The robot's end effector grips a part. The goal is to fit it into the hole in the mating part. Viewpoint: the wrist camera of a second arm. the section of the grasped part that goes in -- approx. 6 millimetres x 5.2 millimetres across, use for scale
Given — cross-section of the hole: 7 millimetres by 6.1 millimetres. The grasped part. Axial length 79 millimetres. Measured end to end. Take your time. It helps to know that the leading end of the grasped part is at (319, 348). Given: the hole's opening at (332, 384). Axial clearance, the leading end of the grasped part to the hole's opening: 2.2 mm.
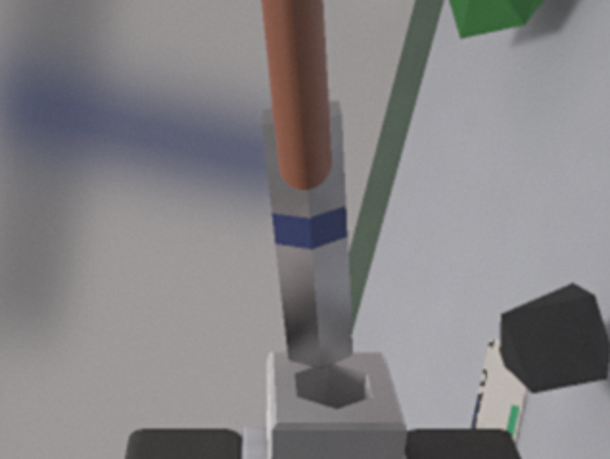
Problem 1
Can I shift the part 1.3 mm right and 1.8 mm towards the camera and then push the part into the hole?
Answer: Not yet. Tilt the part's tail end 7° right and 3° away from the camera, pivoting on its tip. Roll it 2° counterclockwise, as seen from its tail end. Then make that move, and push it straight in.

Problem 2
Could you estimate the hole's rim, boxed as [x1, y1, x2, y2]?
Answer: [294, 363, 372, 408]

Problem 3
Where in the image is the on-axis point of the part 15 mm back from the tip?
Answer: (305, 169)

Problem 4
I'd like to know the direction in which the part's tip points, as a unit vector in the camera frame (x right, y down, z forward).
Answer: [0.12, 0.80, 0.59]

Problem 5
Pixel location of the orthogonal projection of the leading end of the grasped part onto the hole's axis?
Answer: (334, 361)

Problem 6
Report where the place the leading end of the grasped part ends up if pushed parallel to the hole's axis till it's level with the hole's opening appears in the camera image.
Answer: (318, 371)

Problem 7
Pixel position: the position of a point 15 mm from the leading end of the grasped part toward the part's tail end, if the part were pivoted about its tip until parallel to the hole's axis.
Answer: (331, 165)
